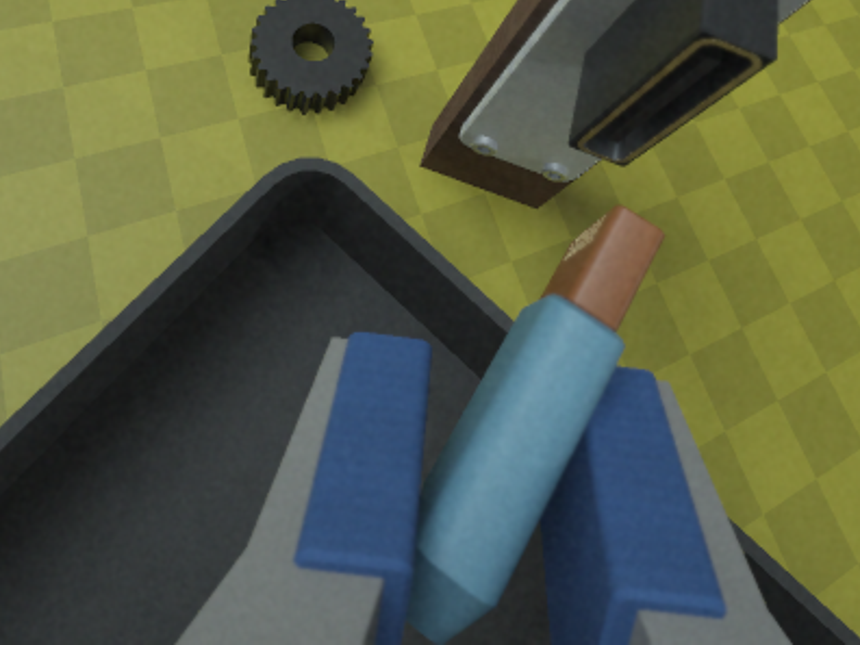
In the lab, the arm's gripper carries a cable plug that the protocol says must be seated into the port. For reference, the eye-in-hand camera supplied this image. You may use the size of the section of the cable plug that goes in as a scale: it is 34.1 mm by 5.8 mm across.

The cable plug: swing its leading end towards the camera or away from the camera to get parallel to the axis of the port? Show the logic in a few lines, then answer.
If it were straight, the cable plug would be seen about 70° from end-on
It's seen about 78° from end-on
Its tail end leans 78 - 70 = 8° away from the camera, so its leading end points towards the camera
Answer: Away
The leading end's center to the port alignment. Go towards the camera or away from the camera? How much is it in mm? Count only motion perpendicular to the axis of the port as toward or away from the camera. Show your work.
Leading end at [611, 238], port at [656, 110]
Gap along the axis ≈ 16.6 mm
Pushed straight in, it lands at [627, 121]
Its miss has a component of 15.6 px away from the camera
Scale that way ≈ 3.65 px/mm
Offset = 15.6 / 3.65 = 4.3 mm
Answer: 4.3 mm towards
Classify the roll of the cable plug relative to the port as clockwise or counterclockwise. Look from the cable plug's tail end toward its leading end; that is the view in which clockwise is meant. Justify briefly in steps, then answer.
Across its leading end, its midline runs from [590, 225] to [632, 251]
Matched to the port, that would run from [591, 224] to [630, 252]
So it's rolled about 11° counterclockwise
Answer: Counterclockwise
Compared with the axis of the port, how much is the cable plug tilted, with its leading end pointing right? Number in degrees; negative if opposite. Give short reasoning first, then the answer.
Leading end at [611, 238]
30 mm back along its center line: [481, 479]
If it were straight, that would be at [570, 526]
The difference has a component of 97.8 px left
At about 9.69 px/mm, that's 97.8 / 9.69 = 10.1 mm
Its tail end leans asin(10.1 / 30) = 20° that way, so its leading end points right
Answer: +20
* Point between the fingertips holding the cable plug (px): [487, 434]
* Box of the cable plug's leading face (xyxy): [570, 201, 668, 264]
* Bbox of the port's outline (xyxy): [580, 40, 758, 161]
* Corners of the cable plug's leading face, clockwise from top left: [570, 241], [618, 201], [668, 233], [605, 264]
